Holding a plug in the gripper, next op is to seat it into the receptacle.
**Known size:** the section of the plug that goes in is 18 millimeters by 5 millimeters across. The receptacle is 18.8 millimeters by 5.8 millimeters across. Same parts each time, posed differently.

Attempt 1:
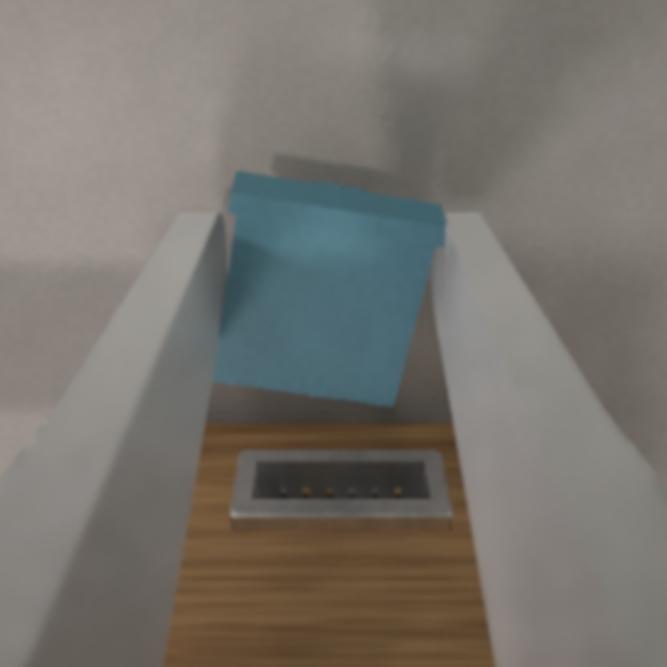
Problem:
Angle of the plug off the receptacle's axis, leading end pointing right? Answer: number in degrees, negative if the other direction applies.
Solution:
-10

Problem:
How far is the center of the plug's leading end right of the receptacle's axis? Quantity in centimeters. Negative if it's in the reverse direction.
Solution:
-0.38

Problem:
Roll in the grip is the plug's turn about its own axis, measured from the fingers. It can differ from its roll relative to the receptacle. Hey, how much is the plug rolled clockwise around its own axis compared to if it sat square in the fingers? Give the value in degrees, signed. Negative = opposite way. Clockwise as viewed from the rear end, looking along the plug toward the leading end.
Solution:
-1

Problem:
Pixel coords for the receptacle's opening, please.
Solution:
[340, 479]

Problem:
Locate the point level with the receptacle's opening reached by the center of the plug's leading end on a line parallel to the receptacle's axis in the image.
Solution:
[305, 482]

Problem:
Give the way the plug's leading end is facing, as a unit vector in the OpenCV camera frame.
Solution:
[-0.18, 0.90, 0.40]

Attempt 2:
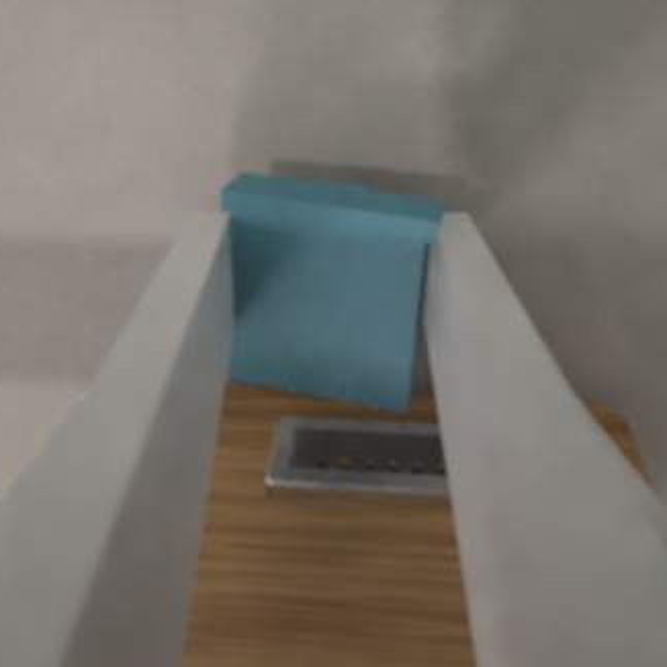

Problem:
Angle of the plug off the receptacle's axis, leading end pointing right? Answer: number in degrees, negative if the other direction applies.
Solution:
-3

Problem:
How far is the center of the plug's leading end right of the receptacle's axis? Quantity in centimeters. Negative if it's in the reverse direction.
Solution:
-0.63

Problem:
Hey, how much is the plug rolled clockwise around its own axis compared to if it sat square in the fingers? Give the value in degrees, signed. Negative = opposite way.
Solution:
15

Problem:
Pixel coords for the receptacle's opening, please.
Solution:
[381, 451]

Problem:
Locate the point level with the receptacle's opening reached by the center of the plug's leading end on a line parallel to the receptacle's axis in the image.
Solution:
[321, 444]

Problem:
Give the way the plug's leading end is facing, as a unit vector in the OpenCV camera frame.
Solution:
[-0.06, 0.92, 0.38]

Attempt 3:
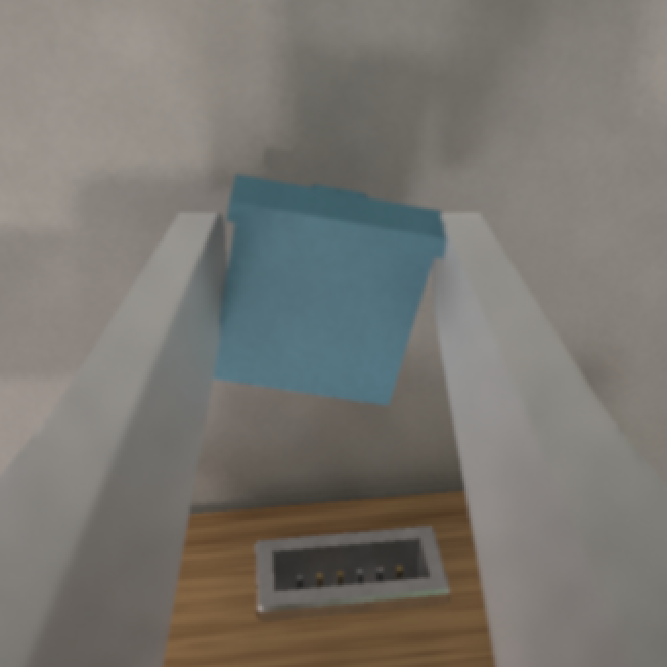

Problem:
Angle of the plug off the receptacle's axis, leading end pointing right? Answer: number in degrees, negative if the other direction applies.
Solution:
-11

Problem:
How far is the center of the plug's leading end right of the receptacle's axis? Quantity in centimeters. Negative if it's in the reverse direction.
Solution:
-0.56

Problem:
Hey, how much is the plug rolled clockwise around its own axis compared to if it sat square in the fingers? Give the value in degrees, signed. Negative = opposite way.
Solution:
0

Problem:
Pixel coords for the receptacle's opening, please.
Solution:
[350, 564]

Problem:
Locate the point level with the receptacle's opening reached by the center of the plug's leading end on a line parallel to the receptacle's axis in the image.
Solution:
[304, 579]

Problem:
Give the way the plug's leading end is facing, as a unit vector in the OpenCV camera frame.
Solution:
[-0.19, 0.86, 0.47]

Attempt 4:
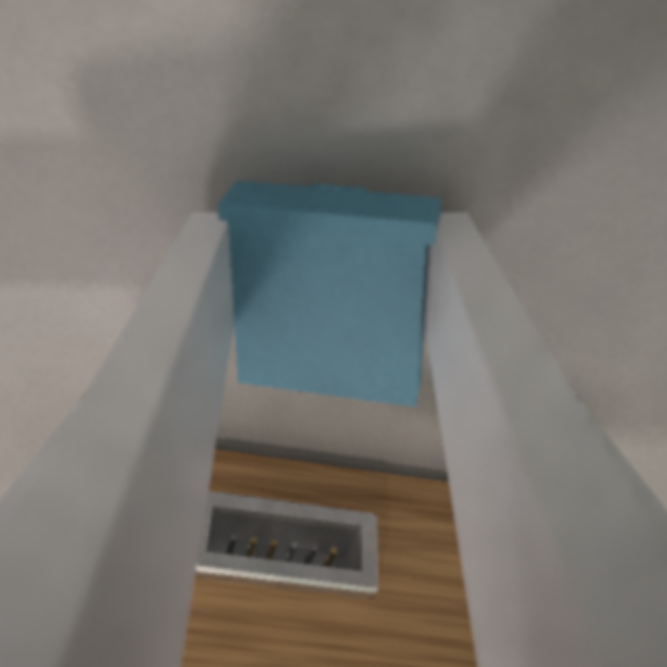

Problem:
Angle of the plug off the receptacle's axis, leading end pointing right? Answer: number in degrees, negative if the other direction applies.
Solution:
16

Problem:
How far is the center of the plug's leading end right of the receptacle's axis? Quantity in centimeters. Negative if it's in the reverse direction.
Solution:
-0.15

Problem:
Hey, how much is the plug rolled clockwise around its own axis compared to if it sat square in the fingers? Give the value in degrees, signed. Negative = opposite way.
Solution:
12

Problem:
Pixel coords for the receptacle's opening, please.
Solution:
[286, 538]

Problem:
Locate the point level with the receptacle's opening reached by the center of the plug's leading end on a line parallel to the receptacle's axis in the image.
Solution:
[284, 510]

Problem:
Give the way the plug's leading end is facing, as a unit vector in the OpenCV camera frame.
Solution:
[0.00, 0.90, 0.44]

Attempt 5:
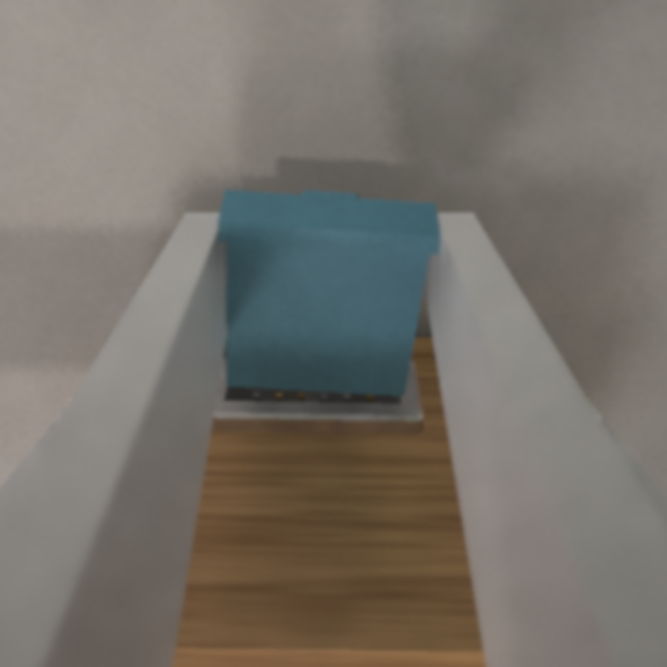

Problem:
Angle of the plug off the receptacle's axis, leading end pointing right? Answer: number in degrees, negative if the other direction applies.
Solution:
-3

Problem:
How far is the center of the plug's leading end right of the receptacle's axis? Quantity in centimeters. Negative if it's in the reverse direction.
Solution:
0.03

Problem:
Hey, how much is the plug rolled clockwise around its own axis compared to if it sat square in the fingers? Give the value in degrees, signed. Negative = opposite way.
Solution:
0

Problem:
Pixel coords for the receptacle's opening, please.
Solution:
[313, 384]

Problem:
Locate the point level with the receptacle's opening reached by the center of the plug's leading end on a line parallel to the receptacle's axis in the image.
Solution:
[315, 402]

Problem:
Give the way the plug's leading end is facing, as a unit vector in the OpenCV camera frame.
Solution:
[-0.07, 0.83, 0.55]

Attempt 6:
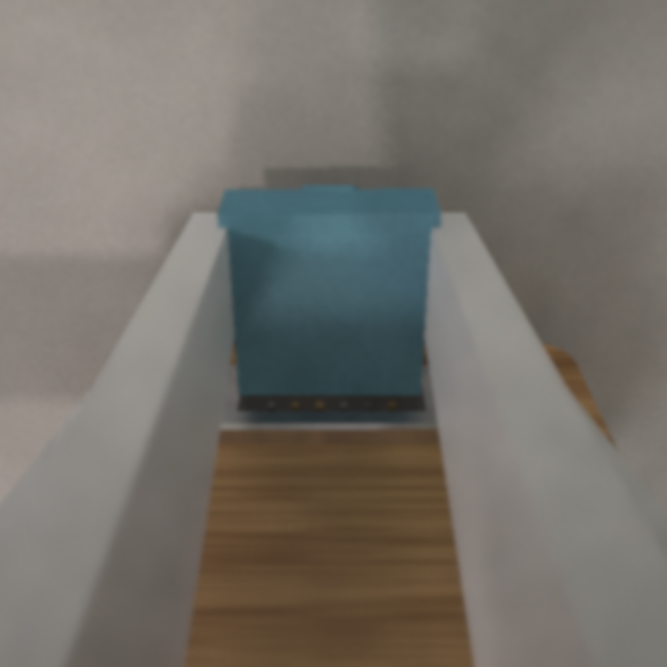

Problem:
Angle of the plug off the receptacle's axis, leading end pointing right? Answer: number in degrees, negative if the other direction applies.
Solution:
0

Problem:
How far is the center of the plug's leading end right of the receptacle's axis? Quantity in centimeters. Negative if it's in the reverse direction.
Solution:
-0.02

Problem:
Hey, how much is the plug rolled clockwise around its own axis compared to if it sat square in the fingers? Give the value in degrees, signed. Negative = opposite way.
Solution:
0

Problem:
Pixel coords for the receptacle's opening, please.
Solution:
[331, 392]

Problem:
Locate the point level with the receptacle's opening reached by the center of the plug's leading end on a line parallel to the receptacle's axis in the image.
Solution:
[329, 392]

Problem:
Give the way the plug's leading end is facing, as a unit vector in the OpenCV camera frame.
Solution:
[0.00, 0.89, 0.45]

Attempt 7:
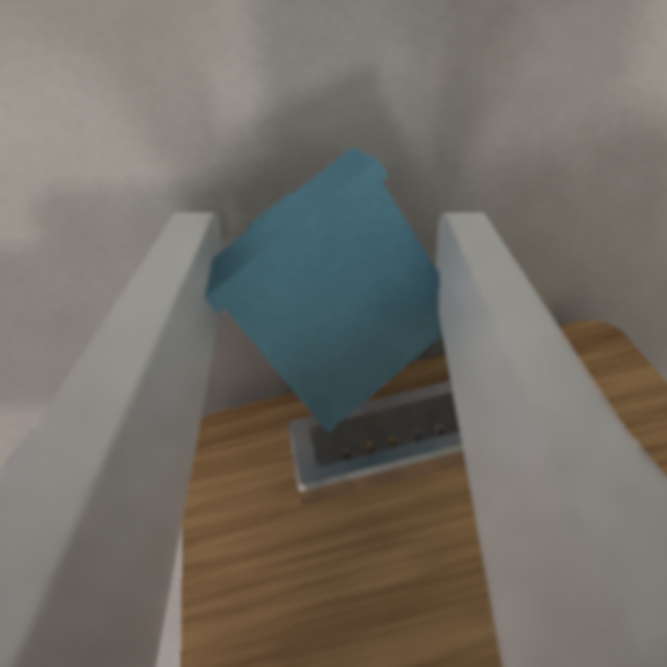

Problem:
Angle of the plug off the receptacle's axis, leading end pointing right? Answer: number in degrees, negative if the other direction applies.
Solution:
20

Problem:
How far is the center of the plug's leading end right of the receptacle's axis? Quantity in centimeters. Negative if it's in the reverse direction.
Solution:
-0.03

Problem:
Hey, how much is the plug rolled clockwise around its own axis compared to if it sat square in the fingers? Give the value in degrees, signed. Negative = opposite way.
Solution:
-27

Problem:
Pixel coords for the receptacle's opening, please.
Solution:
[402, 424]

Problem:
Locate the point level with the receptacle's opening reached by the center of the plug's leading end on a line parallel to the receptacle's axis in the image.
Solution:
[395, 403]

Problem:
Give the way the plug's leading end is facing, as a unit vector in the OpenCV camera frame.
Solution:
[0.51, 0.73, 0.46]

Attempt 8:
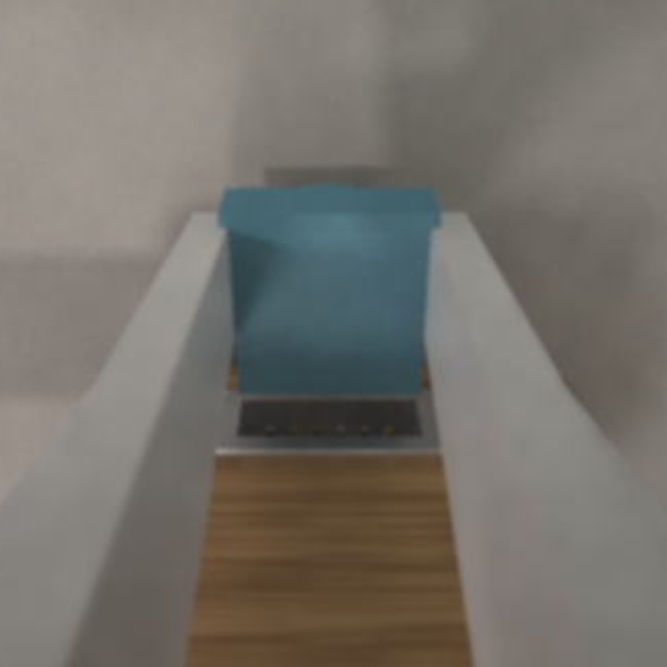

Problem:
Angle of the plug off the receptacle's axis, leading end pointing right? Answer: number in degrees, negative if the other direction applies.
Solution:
0

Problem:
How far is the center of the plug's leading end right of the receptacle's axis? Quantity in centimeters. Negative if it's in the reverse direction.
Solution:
0.00

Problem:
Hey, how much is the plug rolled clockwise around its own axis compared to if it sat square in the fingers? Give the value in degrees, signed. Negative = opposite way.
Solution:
0

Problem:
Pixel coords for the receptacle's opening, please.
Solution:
[329, 417]

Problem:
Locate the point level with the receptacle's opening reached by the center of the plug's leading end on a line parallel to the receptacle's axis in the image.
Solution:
[329, 417]

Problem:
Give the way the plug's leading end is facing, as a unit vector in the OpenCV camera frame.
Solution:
[0.00, 0.90, 0.44]
